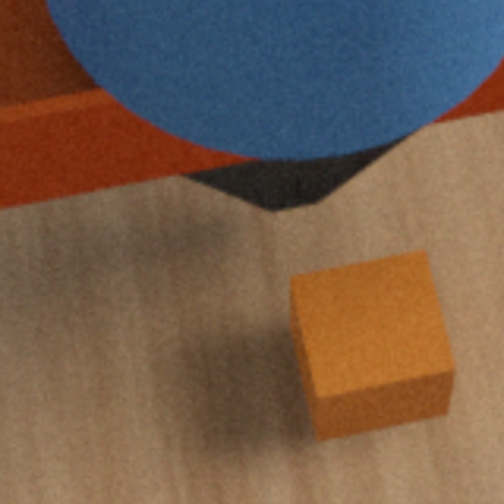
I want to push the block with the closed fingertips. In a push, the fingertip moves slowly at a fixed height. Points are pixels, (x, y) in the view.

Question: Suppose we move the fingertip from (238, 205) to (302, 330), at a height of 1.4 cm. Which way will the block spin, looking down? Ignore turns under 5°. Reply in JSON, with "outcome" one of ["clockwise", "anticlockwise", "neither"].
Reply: {"outcome": "anticlockwise"}
